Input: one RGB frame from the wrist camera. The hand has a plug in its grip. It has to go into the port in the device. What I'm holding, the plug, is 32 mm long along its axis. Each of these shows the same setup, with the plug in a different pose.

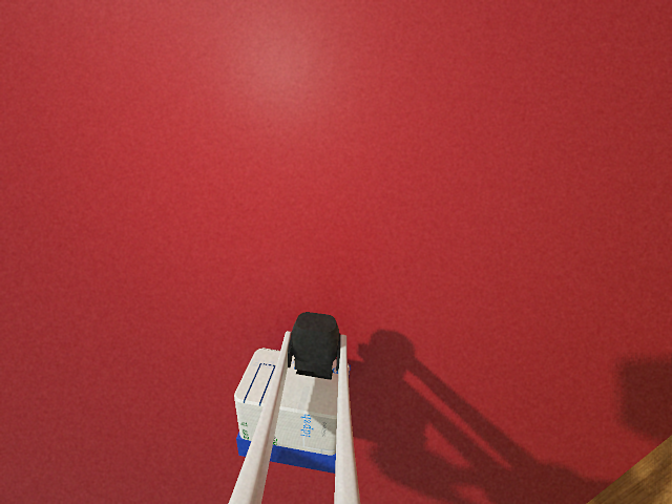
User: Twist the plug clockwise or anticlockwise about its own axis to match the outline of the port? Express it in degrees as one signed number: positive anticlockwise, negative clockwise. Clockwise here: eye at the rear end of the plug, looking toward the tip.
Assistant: -3
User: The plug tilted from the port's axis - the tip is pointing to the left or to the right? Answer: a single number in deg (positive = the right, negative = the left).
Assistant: 0

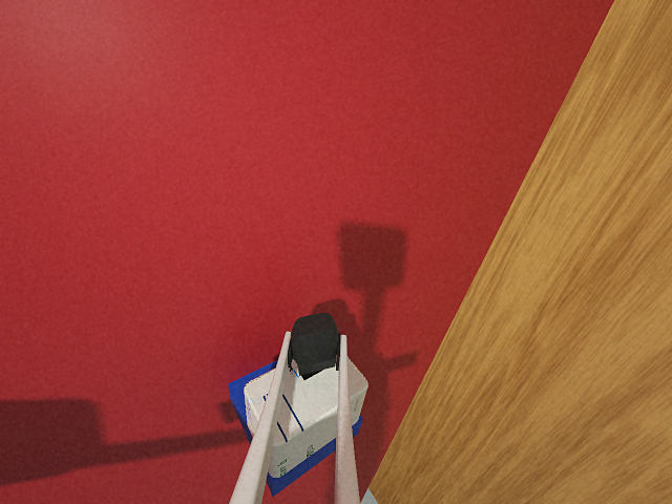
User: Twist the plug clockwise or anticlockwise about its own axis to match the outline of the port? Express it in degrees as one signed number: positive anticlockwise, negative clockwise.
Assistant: 19
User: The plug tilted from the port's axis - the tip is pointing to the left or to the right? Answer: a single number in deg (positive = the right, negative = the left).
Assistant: 5

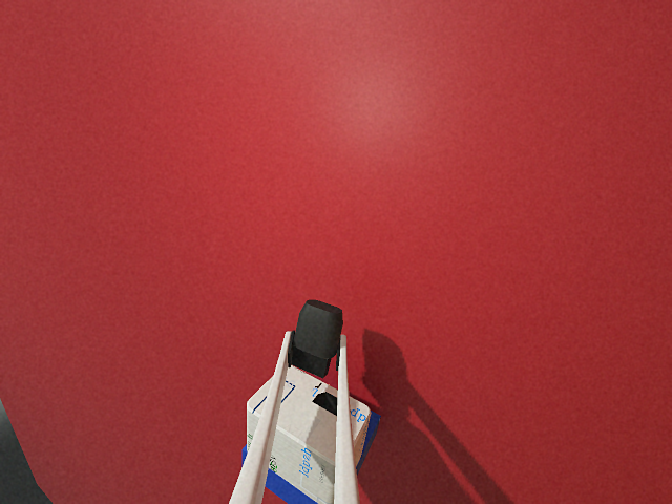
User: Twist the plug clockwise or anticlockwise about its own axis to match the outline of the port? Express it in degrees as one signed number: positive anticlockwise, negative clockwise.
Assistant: -5
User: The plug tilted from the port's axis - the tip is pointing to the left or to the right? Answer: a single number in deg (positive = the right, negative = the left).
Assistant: -6

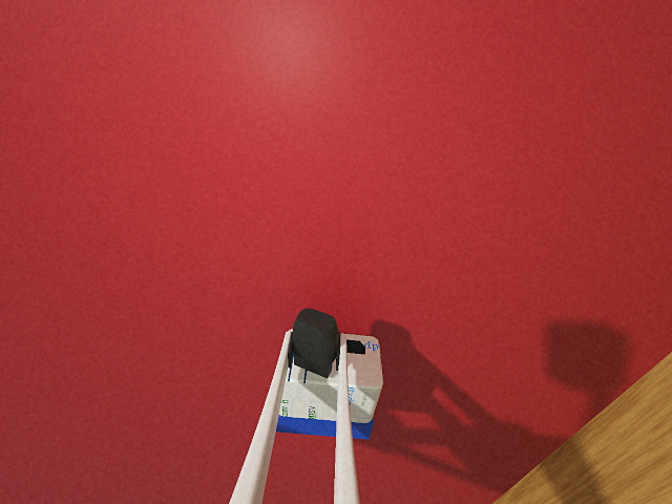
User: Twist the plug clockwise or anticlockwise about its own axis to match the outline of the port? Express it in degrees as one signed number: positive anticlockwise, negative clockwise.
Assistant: 21
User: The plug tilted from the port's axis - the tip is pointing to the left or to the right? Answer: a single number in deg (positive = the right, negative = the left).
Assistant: 3
